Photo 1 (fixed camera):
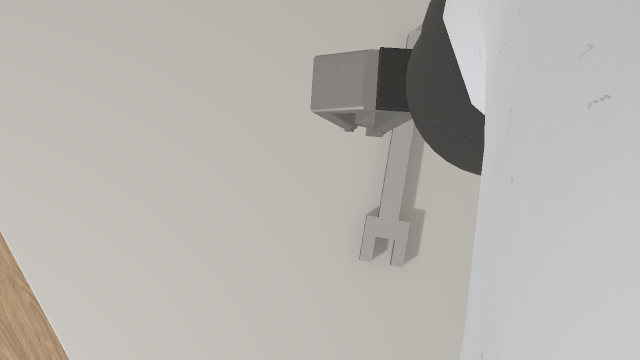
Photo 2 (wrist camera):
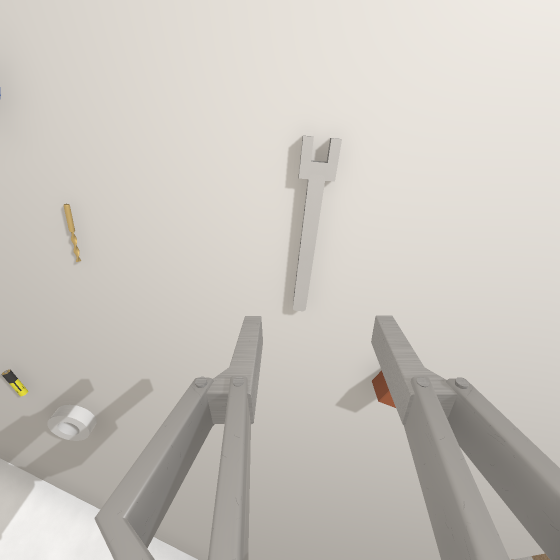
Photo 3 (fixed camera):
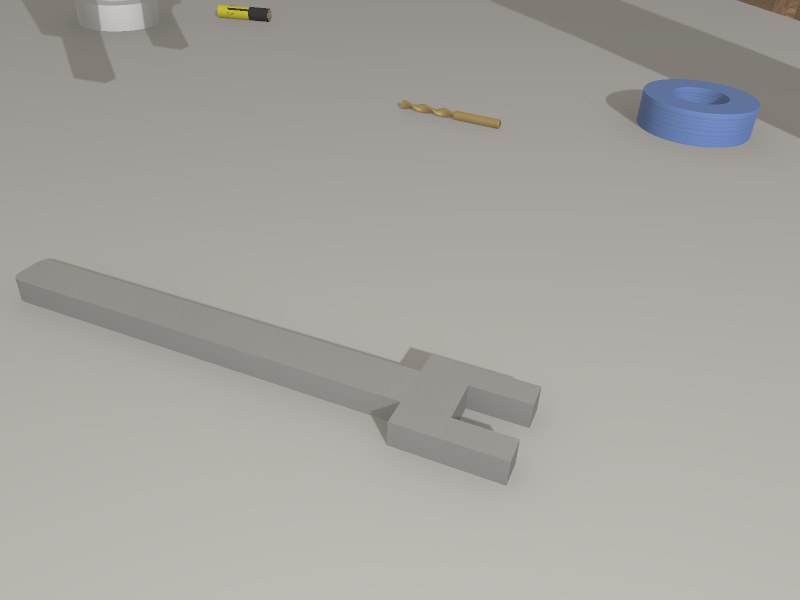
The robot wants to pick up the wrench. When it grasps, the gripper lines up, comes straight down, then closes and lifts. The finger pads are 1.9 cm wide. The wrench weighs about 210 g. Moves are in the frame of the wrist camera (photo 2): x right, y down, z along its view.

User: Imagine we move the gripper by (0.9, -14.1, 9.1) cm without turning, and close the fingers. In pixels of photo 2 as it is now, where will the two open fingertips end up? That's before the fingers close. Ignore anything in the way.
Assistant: (278, 152) and (349, 150)

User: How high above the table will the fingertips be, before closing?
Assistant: 0.4 cm

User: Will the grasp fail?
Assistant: No
